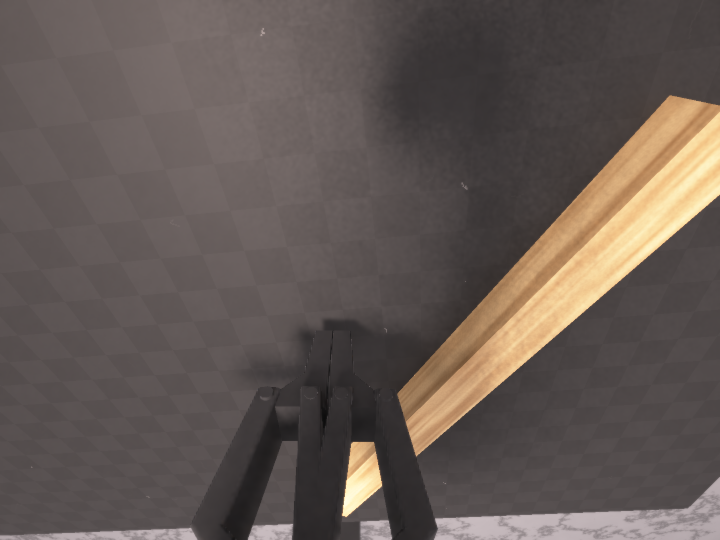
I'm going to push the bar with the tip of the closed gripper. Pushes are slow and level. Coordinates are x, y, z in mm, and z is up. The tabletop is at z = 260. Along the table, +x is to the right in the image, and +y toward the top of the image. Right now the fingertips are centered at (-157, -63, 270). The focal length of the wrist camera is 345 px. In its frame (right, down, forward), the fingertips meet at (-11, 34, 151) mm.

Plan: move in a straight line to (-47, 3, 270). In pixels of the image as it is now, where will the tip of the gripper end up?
(662, 209)

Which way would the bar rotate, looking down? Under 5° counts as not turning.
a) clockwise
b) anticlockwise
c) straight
a
